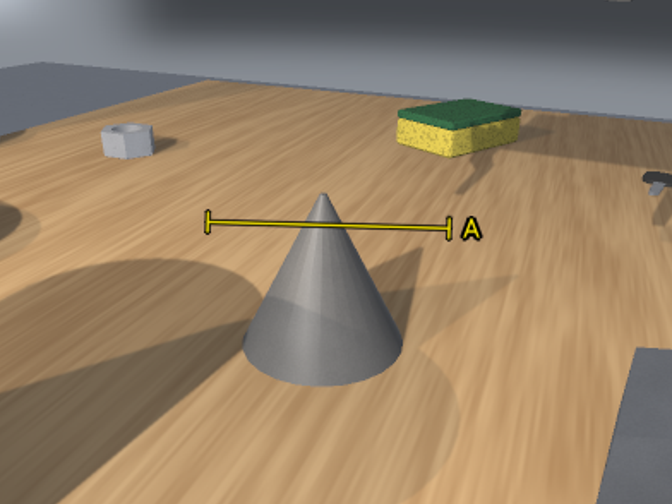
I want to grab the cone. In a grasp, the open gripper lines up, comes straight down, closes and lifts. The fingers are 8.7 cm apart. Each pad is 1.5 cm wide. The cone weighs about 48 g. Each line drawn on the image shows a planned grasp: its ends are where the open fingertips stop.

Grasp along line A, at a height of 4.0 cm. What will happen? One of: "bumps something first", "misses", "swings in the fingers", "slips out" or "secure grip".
slips out
